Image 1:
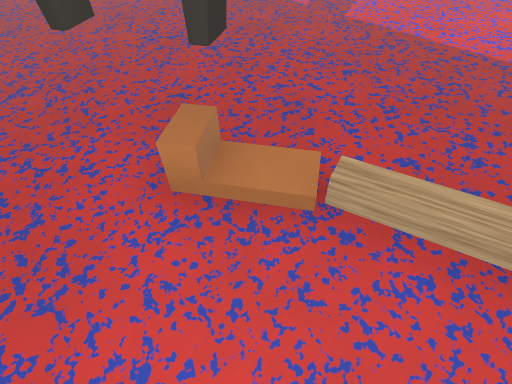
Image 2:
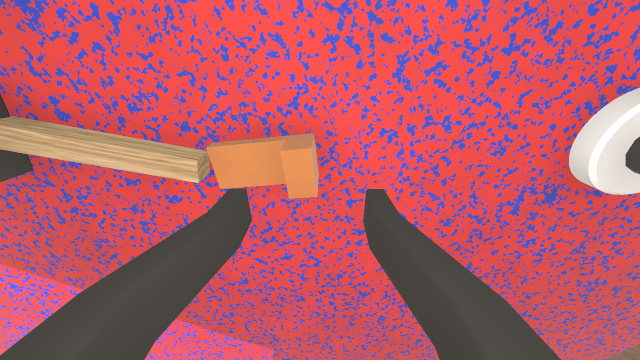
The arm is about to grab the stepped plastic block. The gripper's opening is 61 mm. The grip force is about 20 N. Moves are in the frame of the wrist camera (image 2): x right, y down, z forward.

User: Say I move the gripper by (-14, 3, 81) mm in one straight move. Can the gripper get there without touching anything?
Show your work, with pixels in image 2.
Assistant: Path of the gripper's tip: (306, 206) to (296, 199)
Height above the table: 95 mm to 25 mm
Nothing is in the way.
Answer: Yes
